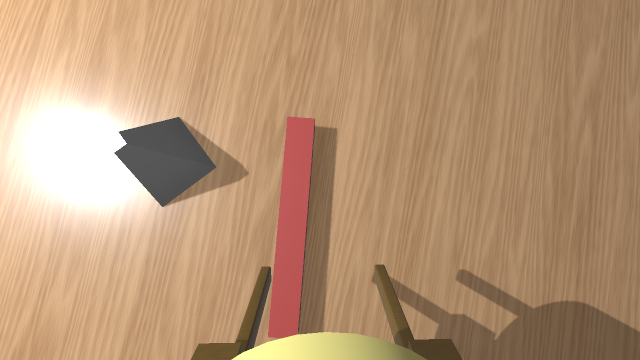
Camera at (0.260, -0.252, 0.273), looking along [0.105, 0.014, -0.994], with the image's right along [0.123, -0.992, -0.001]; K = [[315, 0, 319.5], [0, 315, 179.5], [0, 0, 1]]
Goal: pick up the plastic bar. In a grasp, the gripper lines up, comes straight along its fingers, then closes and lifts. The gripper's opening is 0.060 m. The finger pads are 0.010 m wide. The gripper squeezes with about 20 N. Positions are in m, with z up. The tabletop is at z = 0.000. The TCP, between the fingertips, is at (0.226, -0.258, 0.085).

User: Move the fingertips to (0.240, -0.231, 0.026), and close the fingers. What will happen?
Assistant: The fingers miss it, and close on air.
